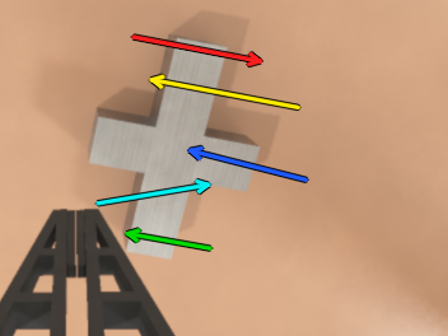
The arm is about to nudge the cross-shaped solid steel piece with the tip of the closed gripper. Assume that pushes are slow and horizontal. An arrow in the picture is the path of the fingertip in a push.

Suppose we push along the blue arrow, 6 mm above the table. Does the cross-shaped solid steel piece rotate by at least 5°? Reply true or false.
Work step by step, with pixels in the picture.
The push goes from (306, 179) to (190, 150).
In the picture, it goes mostly left.
The center of mass is at (169, 148).
The push's line passes through the center of mass.
Pushing left, through the center of mass, slides it with almost no turn.
Answer: false
